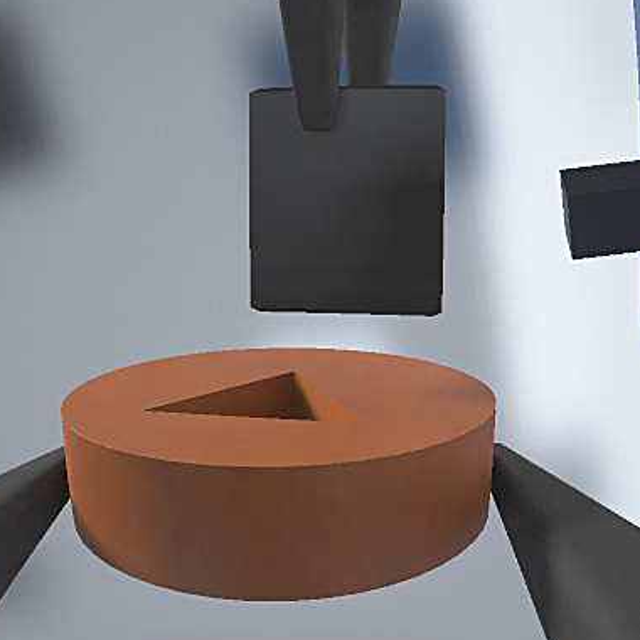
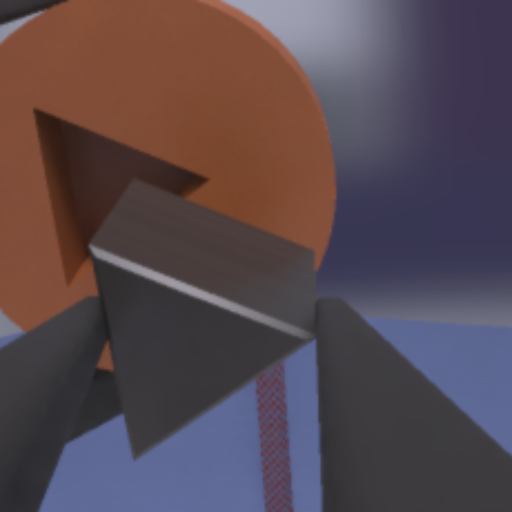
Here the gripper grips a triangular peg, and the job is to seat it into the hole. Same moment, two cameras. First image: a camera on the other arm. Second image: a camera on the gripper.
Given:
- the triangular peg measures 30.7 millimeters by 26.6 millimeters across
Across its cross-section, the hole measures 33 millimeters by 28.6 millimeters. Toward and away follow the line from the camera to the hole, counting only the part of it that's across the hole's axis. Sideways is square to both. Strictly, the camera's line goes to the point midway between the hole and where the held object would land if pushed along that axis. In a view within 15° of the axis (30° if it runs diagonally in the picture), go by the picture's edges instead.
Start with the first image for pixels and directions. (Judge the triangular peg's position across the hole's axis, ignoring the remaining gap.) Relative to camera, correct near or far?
Near
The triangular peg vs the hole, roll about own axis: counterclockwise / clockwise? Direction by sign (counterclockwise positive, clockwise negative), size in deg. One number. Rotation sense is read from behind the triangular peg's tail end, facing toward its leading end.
0
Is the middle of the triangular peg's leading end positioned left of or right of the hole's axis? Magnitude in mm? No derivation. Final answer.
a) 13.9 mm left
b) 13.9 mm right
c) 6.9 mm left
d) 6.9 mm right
b
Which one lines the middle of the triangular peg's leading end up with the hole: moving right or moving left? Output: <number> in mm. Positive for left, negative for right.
+13.9
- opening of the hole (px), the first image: [266, 399]
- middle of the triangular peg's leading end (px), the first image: [352, 306]
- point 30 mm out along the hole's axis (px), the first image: [263, 200]
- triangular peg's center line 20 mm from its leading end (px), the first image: [352, 188]
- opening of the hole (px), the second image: [102, 192]
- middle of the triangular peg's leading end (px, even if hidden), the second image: [204, 262]
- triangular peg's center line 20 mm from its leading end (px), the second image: [191, 307]
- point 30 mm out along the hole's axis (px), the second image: [61, 245]
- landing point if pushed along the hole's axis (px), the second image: [211, 239]
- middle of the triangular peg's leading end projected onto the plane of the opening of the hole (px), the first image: [351, 375]
